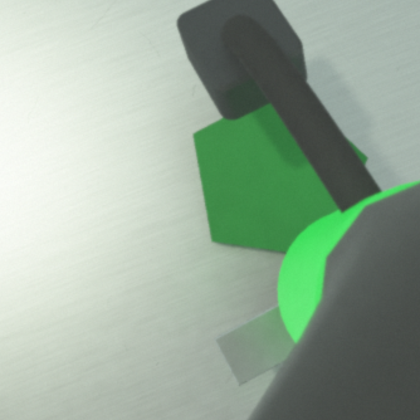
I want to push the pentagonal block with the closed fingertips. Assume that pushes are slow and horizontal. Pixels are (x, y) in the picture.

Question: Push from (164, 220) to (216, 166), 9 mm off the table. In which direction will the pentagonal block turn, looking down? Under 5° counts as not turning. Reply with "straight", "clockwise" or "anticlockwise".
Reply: clockwise
